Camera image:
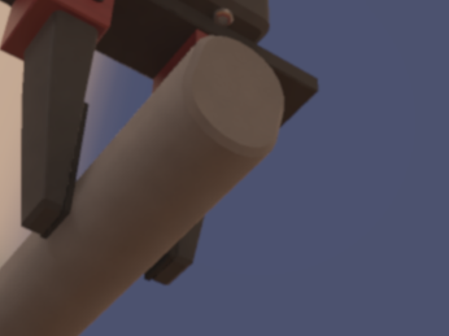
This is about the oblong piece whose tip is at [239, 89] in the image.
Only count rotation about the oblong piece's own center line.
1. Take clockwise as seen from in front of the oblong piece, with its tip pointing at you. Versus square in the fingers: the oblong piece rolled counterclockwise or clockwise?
Clockwise
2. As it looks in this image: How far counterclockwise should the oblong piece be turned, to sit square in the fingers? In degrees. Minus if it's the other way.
12
